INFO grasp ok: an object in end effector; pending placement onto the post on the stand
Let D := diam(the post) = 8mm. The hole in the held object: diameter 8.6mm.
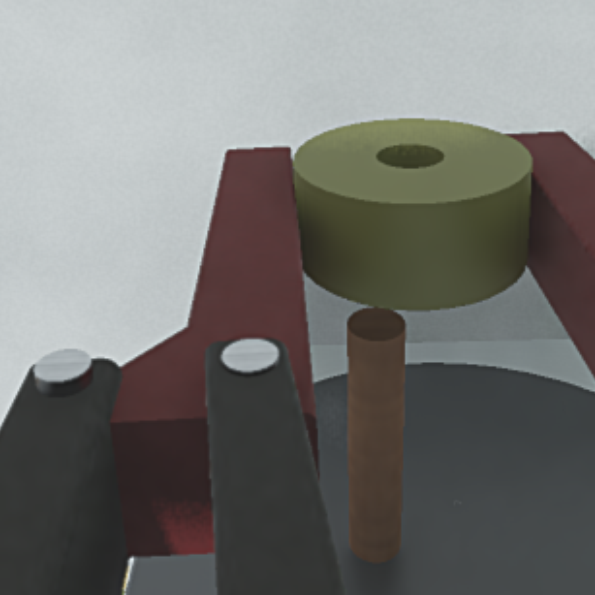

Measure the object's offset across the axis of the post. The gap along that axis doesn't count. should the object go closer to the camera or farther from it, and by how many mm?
closer to the camera, 0.8 mm
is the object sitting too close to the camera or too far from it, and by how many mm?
too far from the camera, 0.8 mm
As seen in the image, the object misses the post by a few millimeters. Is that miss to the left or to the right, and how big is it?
To the right, 4.4 mm
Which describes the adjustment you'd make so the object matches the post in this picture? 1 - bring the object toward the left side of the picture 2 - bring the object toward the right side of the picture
1
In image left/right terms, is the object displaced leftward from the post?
No
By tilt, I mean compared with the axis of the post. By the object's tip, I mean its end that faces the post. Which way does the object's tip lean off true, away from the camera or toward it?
Toward
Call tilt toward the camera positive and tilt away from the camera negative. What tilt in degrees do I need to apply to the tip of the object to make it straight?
-4°
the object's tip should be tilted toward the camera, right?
no
